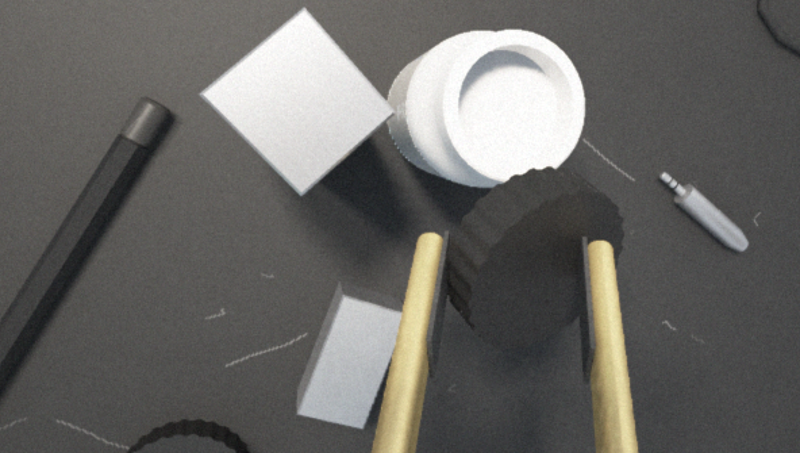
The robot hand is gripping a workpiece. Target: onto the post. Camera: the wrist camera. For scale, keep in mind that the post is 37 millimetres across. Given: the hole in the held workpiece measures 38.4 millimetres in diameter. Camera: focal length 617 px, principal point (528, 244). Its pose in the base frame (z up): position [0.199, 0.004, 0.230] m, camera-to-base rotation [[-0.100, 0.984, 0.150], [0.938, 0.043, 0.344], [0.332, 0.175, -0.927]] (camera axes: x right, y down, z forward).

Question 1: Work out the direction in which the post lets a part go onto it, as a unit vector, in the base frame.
[0.00, 0.00, -1.00]

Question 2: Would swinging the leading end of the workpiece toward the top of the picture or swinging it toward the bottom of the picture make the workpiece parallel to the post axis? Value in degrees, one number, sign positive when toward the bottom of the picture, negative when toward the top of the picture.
19

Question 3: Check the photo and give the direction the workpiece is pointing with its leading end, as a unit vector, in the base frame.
[-0.37, -0.33, -0.87]

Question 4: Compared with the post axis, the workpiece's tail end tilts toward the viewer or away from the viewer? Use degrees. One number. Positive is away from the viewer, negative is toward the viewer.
23

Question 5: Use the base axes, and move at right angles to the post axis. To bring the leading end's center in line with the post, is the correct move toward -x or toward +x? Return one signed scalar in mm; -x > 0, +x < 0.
32.8

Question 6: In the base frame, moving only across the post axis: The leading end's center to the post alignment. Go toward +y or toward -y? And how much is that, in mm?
-y, 0.7 mm

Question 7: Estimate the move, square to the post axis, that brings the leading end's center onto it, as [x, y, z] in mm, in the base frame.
[-32.8, -0.7, 0.0]
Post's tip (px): (517, 108)
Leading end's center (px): (522, 247)
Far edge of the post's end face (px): (581, 124)
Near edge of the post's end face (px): (448, 89)
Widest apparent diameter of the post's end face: 147 px
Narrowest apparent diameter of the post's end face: 135 px
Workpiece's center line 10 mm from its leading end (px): (547, 270)
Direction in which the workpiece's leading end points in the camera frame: [-0.56, -0.53, 0.64]
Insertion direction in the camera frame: [-0.33, -0.17, 0.93]
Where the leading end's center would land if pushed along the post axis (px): (507, 238)
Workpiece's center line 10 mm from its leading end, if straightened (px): (537, 255)
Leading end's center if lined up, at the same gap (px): (534, 106)
